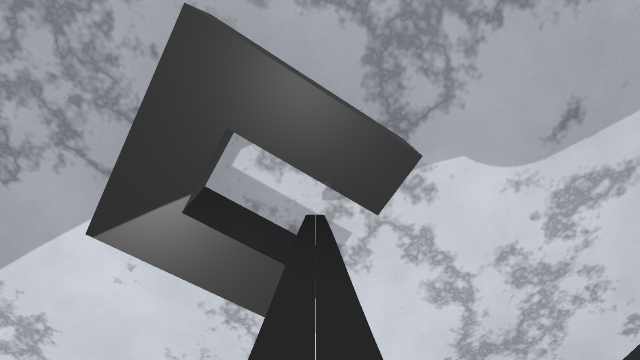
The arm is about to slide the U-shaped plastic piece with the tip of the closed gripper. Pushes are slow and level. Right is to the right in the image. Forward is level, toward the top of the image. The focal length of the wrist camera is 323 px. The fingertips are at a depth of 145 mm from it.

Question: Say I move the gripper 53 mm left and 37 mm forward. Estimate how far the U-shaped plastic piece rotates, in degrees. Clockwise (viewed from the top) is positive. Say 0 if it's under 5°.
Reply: 0

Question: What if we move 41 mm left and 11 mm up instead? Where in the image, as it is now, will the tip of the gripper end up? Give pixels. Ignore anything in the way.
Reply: [216, 230]

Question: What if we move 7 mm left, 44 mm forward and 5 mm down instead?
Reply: [298, 118]

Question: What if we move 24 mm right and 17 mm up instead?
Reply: [374, 237]
